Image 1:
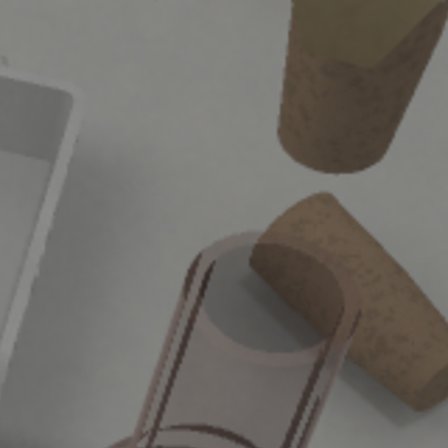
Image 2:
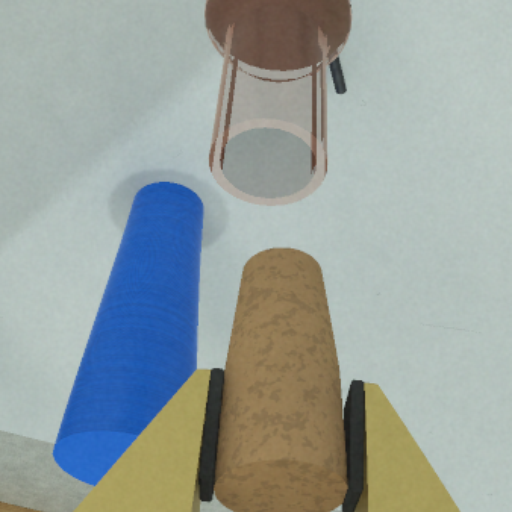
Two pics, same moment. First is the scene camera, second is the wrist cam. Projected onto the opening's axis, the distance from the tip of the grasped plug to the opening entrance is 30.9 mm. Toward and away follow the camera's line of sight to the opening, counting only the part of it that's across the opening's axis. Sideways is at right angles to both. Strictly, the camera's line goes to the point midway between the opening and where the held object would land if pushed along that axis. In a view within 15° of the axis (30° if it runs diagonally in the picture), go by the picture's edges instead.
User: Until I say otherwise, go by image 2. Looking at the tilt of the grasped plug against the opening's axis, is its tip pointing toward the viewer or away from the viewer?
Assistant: away
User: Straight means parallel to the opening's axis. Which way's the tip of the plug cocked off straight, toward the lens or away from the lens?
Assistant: Away
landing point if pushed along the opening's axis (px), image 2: [288, 166]
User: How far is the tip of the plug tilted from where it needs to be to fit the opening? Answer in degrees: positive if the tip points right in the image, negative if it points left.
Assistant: -3°
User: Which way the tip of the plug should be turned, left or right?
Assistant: It should be turned to the right.
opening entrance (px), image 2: [267, 164]
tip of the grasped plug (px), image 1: [333, 135]
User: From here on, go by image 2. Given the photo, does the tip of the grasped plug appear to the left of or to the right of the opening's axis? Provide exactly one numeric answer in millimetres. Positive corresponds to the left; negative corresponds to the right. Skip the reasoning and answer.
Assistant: -4
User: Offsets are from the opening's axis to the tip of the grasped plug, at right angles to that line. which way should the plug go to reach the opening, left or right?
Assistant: left
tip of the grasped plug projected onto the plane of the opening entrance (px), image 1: [280, 276]
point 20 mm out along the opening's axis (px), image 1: [305, 208]
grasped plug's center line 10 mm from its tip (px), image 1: [348, 82]
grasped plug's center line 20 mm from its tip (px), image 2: [282, 360]
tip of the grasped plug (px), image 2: [282, 275]
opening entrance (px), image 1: [272, 297]
